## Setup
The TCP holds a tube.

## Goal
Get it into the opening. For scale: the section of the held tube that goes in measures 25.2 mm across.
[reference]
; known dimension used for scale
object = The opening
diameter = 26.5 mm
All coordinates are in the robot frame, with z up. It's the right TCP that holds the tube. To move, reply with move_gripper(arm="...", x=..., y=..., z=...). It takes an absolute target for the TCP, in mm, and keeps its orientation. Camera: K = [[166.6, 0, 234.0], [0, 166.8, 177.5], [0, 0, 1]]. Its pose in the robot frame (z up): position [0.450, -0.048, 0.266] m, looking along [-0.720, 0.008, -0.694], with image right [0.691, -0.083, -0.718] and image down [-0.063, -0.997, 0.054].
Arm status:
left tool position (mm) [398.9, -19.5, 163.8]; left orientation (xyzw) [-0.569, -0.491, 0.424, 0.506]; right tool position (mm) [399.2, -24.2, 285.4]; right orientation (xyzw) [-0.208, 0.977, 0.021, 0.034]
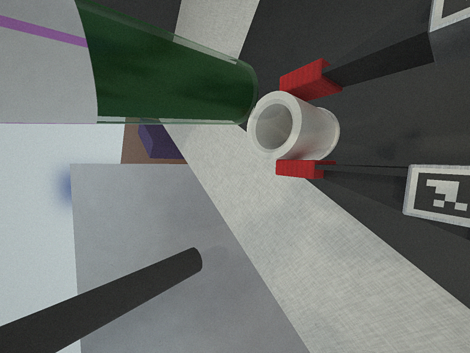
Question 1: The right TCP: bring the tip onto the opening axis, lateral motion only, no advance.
move_gripper(arm="right", x=393.7, y=-32.4, z=285.1)
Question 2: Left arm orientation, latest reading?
[-0.569, -0.491, 0.424, 0.506]
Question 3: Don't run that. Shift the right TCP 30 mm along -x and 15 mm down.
move_gripper(arm="right", x=369.2, y=-24.2, z=270.4)
